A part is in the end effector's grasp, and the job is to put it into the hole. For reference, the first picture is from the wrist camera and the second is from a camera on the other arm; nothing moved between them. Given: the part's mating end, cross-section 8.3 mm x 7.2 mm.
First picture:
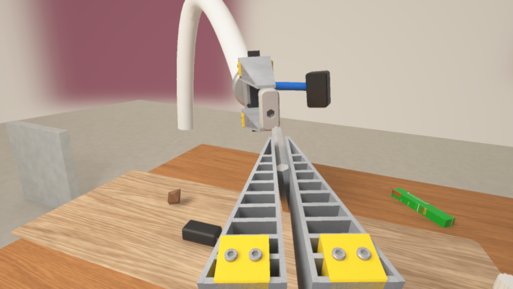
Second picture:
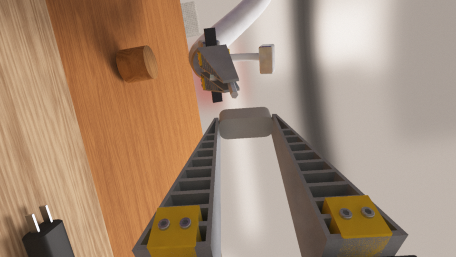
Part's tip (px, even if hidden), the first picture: (276, 130)
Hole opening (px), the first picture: (270, 113)
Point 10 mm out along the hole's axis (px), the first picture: (272, 116)
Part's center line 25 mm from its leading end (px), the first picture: (278, 143)
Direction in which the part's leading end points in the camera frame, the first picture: [0.02, -0.40, 0.92]
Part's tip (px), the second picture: (234, 95)
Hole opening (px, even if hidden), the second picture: (240, 116)
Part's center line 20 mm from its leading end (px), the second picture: (232, 89)
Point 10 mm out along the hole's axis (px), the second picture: (239, 110)
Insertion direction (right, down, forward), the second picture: [0.02, 0.56, -0.83]
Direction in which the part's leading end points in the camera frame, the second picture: [0.08, 0.44, -0.90]
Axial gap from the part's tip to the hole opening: 46.1 mm
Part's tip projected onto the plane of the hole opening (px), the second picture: (237, 120)
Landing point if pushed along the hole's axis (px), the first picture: (267, 117)
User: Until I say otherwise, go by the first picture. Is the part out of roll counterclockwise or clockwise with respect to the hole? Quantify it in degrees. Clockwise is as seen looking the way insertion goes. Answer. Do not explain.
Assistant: 8° counterclockwise
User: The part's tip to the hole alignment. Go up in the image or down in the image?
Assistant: Up
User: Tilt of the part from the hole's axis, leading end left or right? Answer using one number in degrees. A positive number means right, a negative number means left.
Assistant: 8
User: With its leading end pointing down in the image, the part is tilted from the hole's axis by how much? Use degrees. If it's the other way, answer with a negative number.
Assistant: -4
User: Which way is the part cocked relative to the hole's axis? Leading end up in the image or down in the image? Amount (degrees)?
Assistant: 4° up
